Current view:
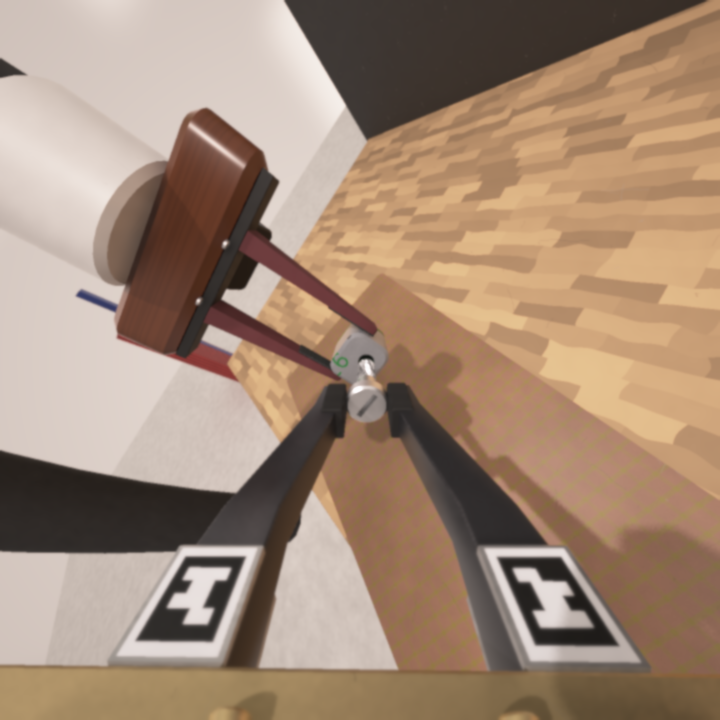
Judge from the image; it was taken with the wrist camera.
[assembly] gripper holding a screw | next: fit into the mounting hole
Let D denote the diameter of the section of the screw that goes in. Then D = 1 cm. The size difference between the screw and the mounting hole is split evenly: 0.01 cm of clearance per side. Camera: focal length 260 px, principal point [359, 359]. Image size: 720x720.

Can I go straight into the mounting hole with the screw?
Yes. It's lined up and straight, so slide it straight in.
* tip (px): [366, 366]
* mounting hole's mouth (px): [366, 361]
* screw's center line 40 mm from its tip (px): [366, 401]
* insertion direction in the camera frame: [0.02, -0.37, 0.93]
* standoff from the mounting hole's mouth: 7.1 mm
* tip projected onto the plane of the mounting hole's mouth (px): [366, 361]
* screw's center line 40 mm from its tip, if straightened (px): [366, 401]
